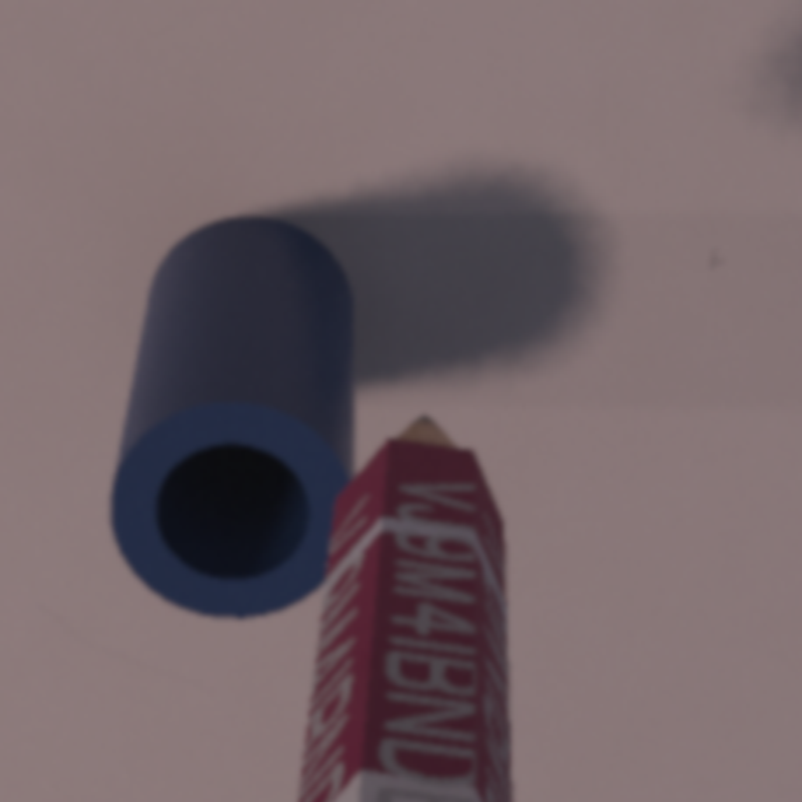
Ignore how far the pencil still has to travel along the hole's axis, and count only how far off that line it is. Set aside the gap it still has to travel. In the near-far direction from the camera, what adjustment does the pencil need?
Move it farther from the camera.
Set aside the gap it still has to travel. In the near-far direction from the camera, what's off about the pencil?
It's too near the camera.
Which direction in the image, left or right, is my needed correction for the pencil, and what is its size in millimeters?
Left, 12.8 mm
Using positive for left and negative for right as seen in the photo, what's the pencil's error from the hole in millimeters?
-12.8 mm
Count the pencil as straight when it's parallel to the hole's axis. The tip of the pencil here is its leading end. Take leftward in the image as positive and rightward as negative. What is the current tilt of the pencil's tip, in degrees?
-3°
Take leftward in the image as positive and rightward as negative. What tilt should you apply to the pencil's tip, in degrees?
3°
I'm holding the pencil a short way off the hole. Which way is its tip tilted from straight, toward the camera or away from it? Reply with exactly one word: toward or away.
away
